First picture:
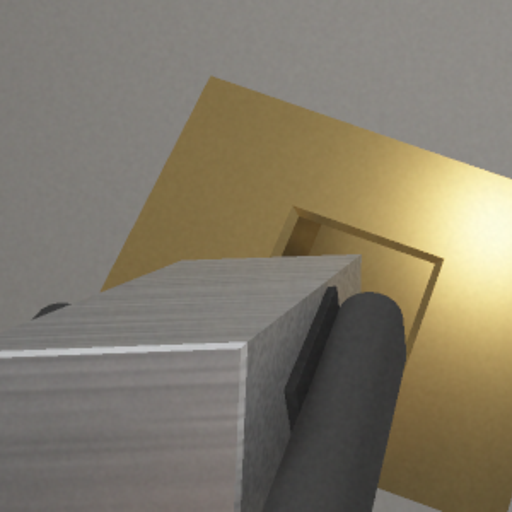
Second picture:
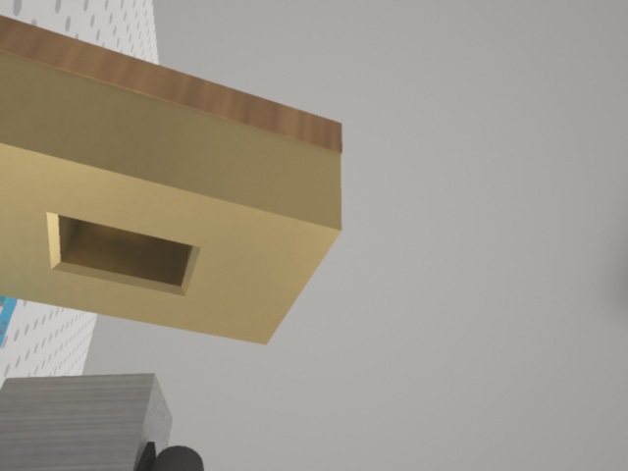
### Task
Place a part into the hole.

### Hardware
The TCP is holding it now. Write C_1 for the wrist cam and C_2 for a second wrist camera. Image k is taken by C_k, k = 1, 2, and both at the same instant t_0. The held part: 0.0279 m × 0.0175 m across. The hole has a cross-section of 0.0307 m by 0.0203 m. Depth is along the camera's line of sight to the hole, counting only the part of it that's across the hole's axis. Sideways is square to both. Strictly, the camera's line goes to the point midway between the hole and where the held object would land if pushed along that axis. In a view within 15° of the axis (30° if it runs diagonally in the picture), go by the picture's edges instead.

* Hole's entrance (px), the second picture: (123, 258)
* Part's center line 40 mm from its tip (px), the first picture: (107, 436)
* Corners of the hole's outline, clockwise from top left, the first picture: (296, 216), (433, 264), (396, 367), (252, 316)
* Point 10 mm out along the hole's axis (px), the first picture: (333, 294)
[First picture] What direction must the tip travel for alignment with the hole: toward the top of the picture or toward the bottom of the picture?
Up
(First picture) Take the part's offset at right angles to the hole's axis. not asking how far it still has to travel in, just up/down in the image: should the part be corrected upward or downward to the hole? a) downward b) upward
b
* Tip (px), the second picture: (95, 398)
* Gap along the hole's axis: 35.1 mm
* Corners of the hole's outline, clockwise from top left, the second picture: (55, 218), (192, 249), (180, 291), (58, 267)
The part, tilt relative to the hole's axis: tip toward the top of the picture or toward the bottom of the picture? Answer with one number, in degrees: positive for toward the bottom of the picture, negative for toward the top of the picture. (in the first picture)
-9
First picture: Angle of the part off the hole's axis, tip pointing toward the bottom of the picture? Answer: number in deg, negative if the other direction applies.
-9
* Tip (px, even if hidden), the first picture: (270, 315)
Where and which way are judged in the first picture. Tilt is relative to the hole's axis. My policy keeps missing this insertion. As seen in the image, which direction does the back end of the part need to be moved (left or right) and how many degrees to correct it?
Right, 3 degrees
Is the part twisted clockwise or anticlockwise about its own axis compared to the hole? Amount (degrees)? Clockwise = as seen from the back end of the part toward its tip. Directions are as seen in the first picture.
Anticlockwise, 20°
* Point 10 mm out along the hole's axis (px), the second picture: (112, 293)
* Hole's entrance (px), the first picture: (345, 289)
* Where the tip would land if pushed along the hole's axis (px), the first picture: (325, 295)
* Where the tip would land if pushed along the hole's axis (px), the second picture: (138, 257)
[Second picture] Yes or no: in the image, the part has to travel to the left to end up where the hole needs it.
Yes
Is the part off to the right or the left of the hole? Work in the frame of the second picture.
It's off to the right.
